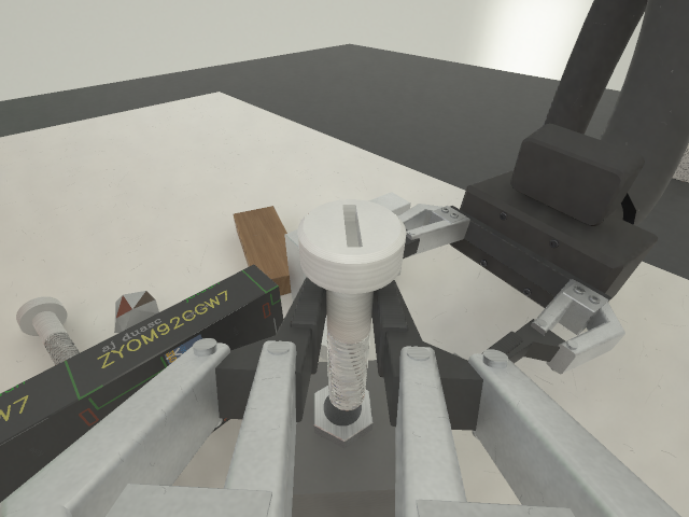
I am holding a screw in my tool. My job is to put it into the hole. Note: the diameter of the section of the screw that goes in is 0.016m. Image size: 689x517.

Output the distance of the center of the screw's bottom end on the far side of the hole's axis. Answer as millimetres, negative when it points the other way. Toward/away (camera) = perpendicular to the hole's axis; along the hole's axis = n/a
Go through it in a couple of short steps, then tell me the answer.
Bottom at (346, 394), hole at (342, 406)
Gap along the axis ≈ 11.3 mm
Pushed straight in, it lands at (346, 407)
Its miss has a component of 0.2 px nearer to the camera
Scale that way ≈ 2.12 px/mm
Offset = 0.2 / 2.12 = 0.1 mm
Answer: -0.1
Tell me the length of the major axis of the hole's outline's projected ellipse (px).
38 px
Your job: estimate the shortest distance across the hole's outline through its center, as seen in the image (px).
37 px
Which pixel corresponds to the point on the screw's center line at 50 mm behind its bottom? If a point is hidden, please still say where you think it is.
(349, 317)
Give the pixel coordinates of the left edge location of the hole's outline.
(323, 406)
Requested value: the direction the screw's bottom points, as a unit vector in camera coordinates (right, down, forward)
[0.00, 0.78, 0.63]
